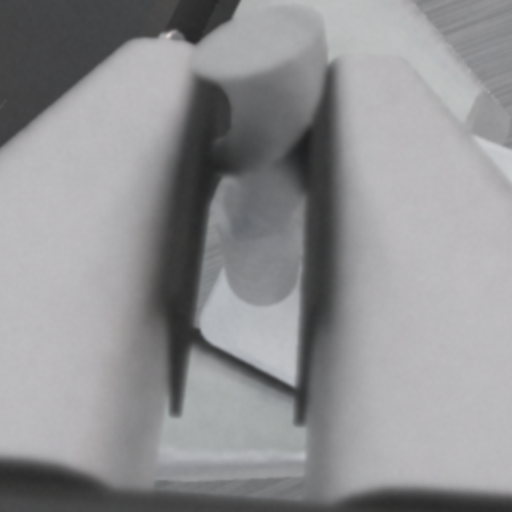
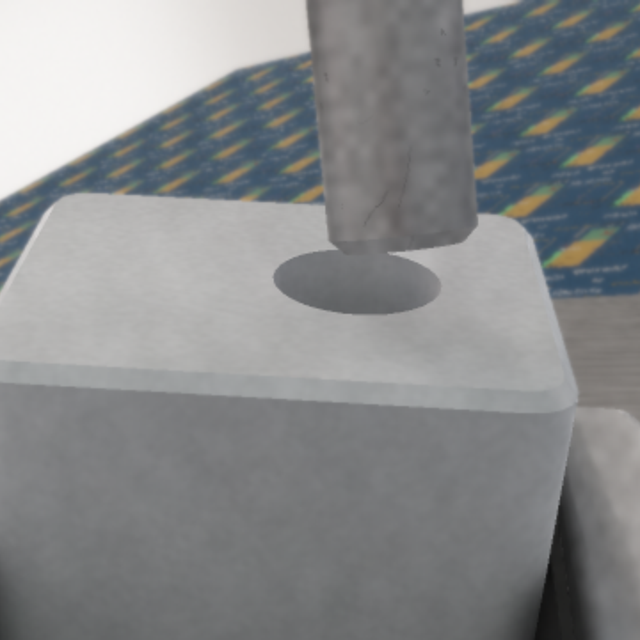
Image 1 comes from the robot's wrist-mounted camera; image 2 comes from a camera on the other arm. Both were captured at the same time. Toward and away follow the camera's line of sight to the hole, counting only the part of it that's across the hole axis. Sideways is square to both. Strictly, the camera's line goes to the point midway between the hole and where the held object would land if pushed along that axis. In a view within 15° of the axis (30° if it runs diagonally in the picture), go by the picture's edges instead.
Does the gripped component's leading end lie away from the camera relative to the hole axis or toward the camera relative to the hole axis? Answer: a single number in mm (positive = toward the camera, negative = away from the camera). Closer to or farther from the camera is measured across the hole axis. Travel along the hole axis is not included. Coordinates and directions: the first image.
-8.0
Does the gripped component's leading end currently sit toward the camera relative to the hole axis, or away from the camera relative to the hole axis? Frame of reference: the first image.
away
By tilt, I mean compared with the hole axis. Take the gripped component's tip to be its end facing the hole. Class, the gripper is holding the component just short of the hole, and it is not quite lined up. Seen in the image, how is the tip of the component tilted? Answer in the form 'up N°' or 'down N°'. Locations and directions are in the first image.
down 10°
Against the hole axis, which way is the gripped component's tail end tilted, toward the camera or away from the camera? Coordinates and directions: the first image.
toward
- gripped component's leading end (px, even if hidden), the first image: (262, 270)
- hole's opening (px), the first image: (342, 287)
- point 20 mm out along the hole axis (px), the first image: (288, 256)
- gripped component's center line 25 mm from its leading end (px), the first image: (261, 222)
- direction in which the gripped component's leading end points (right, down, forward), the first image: [0.00, 0.31, 0.95]
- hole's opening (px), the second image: (357, 280)
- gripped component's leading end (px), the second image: (404, 247)
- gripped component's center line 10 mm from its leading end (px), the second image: (389, 74)
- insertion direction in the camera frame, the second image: [-0.03, 0.84, 0.54]
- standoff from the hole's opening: 5.6 mm
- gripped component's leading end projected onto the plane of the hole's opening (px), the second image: (395, 333)
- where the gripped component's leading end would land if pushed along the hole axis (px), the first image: (277, 279)
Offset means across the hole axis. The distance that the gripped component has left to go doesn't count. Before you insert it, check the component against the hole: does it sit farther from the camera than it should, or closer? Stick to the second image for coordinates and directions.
Closer
